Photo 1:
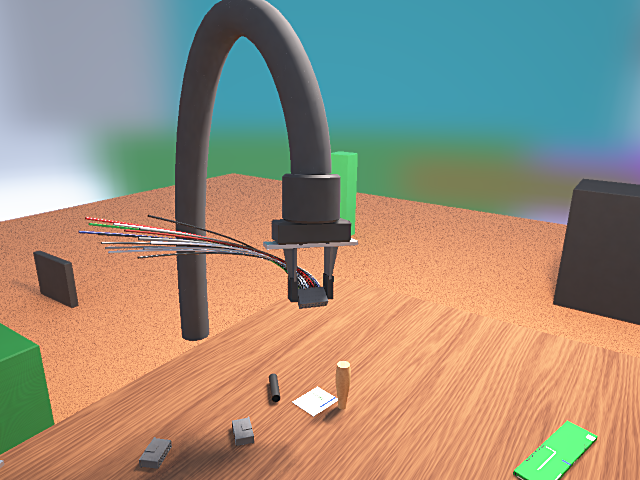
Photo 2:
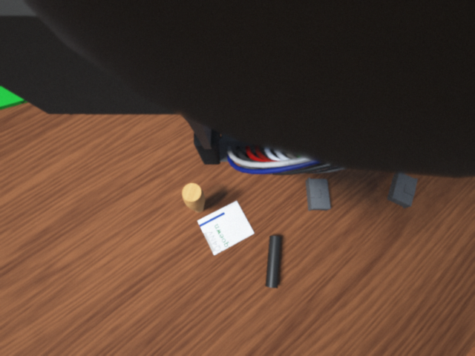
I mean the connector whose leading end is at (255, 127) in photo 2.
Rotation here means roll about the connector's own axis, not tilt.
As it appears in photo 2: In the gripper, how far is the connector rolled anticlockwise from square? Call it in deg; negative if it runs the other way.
0
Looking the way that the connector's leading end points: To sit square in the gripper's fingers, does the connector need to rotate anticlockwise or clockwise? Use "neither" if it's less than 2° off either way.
neither
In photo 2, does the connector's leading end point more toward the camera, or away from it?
away
